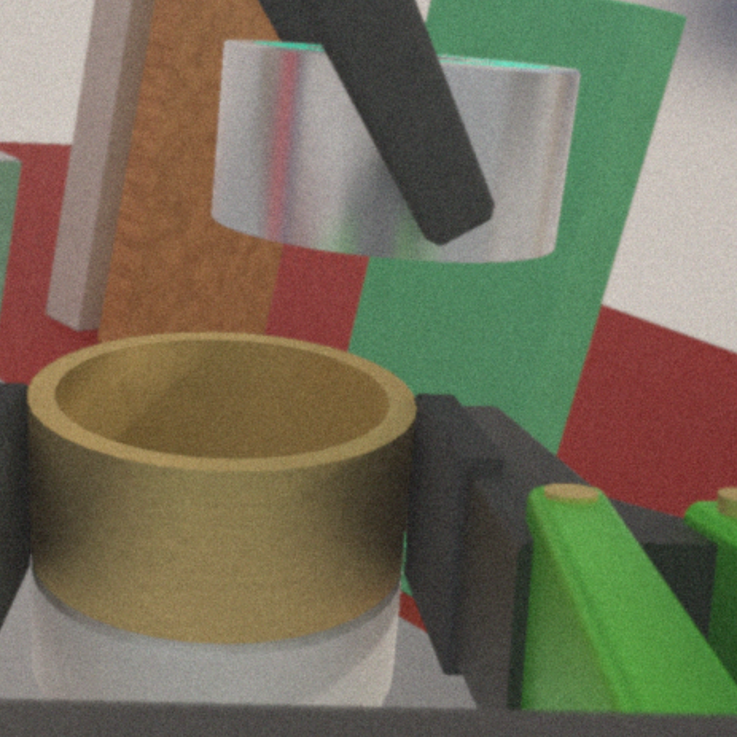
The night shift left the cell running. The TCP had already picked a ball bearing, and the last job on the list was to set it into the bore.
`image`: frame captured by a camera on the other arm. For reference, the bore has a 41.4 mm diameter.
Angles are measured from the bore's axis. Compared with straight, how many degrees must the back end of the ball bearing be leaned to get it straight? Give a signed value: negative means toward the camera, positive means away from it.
-4°
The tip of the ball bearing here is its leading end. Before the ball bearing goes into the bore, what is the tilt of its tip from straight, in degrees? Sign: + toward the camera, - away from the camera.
+4°
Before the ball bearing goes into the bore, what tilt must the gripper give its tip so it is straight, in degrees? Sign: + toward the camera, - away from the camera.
-4°
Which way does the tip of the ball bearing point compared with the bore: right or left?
Left
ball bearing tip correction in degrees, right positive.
2
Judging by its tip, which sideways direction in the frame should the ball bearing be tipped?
Right
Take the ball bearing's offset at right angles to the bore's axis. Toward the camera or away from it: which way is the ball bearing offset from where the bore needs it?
Away
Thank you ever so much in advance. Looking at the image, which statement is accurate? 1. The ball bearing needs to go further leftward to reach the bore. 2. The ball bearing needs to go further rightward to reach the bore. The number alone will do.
1
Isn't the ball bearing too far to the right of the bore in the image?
Yes
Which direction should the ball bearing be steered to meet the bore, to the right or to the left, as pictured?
It should be steered to the left.
